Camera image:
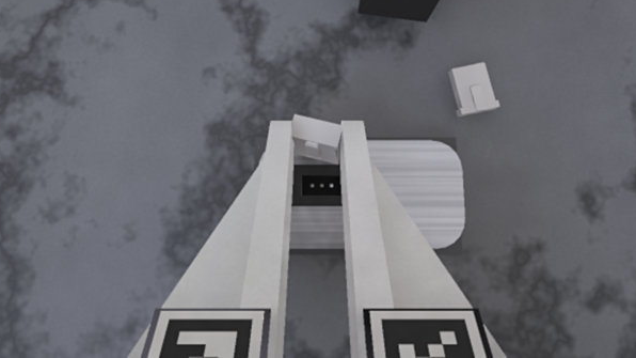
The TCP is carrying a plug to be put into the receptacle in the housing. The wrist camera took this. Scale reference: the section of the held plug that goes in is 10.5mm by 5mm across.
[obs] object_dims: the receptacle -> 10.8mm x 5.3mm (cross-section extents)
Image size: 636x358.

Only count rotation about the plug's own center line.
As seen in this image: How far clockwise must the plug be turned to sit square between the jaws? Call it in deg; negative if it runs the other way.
-16
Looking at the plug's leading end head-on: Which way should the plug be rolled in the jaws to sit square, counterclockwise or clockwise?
Clockwise
